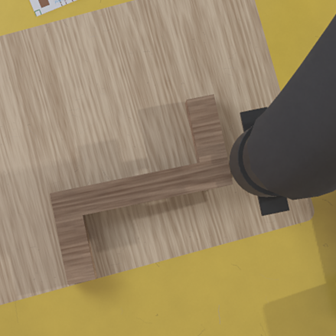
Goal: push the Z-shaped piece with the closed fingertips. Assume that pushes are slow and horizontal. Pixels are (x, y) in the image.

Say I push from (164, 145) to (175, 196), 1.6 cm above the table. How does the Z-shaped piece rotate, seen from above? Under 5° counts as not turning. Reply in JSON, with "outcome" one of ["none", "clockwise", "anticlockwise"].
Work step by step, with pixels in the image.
In the image, it goes mostly down.
The center of mass is at (141, 189).
The push's line passes right of the center of mass.
Pushing down, right of the center of mass, turns it clockwise.
Answer: {"outcome": "clockwise"}
